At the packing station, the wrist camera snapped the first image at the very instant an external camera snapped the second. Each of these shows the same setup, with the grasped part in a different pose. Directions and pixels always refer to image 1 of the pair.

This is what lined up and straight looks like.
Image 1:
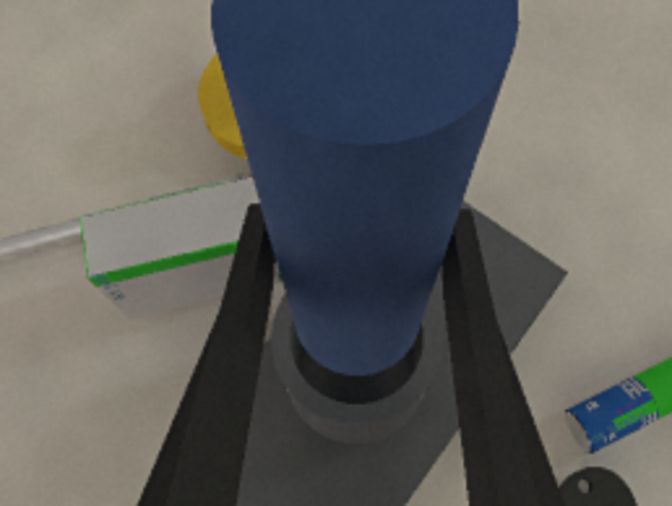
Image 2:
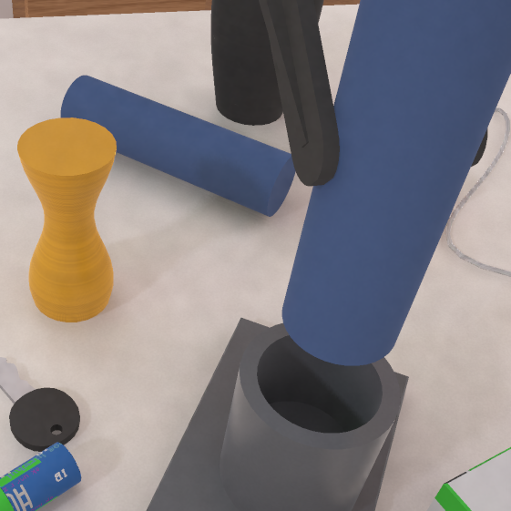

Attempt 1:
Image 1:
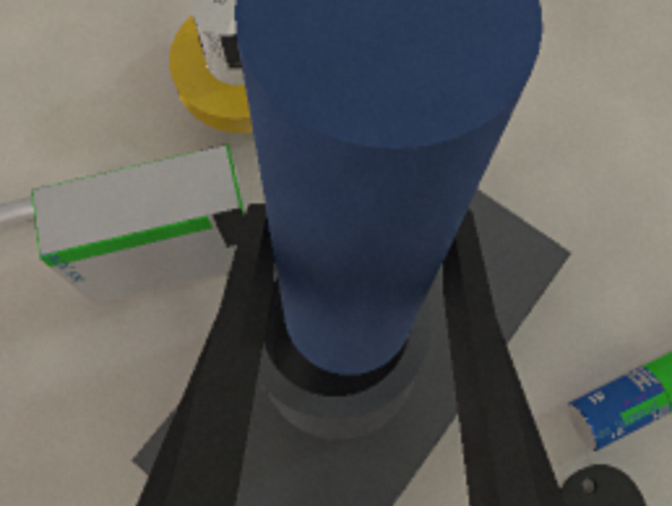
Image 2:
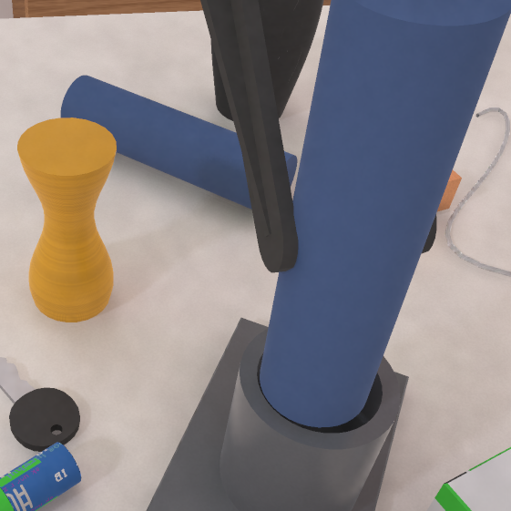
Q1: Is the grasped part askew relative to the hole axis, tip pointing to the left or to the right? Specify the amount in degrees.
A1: left, 2°
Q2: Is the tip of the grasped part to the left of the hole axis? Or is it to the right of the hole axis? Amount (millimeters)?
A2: right, 3.0 mm
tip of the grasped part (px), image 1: (348,310)
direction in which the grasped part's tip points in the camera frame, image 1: [-0.03, 0.37, 0.93]

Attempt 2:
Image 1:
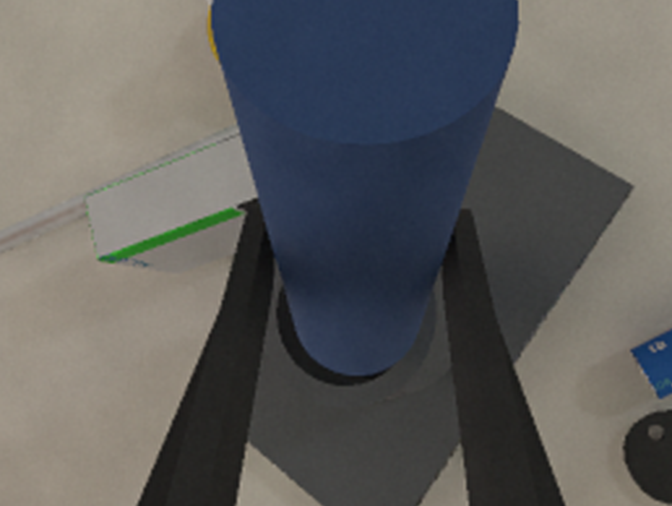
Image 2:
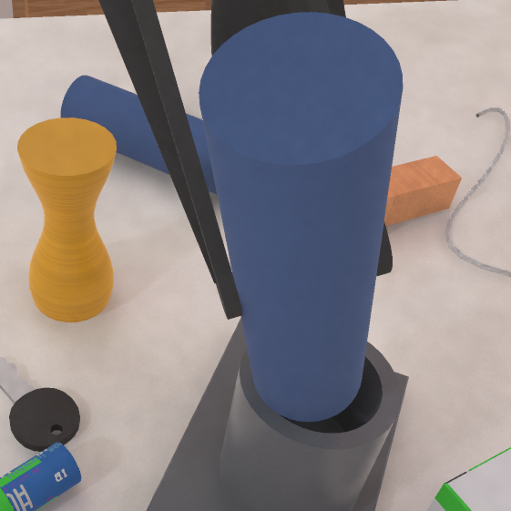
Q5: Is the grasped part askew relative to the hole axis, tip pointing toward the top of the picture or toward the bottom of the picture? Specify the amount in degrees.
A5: down, 15°
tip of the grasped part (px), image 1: (357,311)
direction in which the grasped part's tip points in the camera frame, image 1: [0.01, 0.38, 0.93]

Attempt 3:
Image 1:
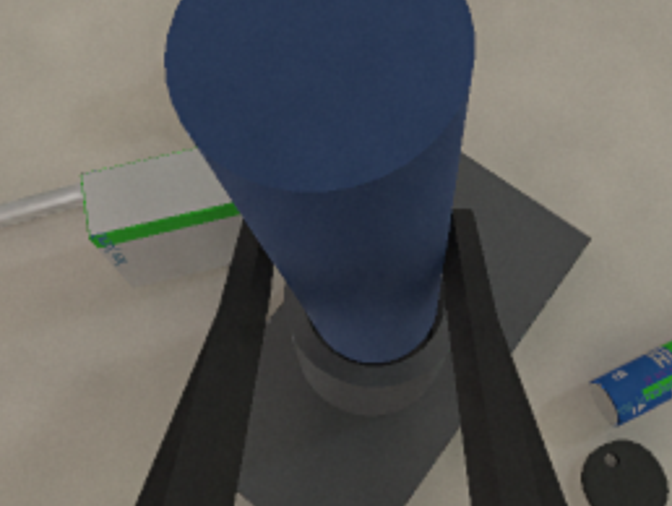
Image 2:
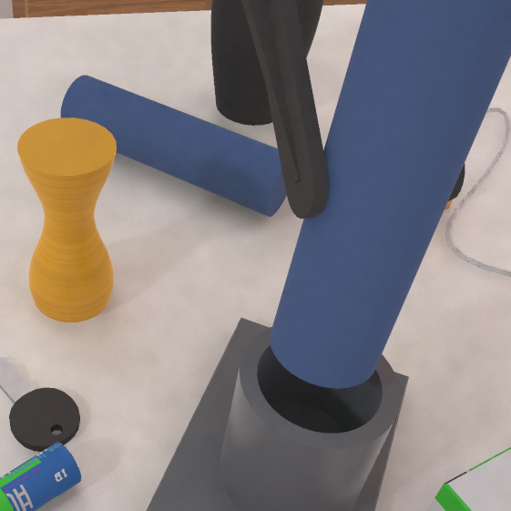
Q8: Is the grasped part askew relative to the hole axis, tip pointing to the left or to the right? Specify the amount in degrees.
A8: right, 4°
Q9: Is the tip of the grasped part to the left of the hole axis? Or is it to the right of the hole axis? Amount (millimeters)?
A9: left, 0.1 mm
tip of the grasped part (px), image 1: (373,298)
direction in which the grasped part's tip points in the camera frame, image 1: [0.08, 0.32, 0.94]

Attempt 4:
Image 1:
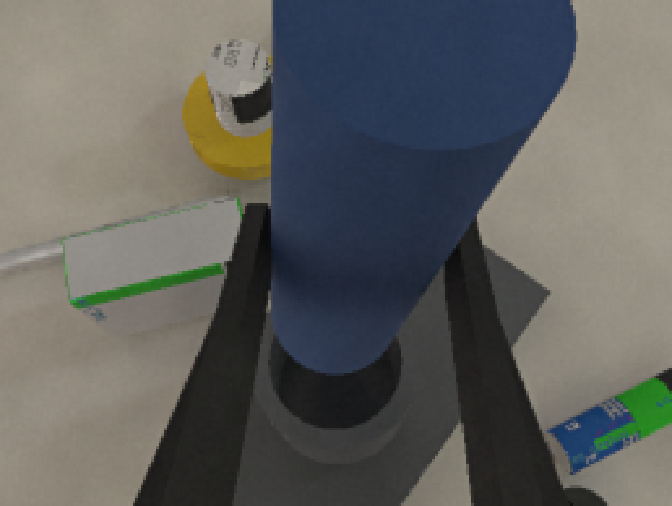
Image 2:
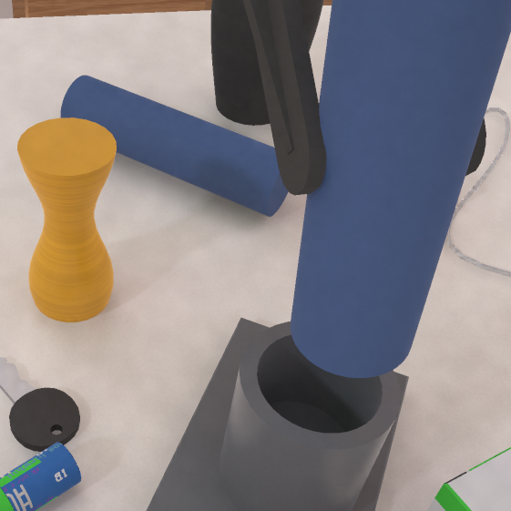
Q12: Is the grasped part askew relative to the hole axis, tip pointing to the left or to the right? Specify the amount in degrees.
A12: left, 6°
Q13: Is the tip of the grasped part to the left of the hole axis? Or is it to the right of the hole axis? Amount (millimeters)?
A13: right, 0.5 mm
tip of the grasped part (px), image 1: (335,309)
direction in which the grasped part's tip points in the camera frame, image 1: [-0.09, 0.37, 0.92]
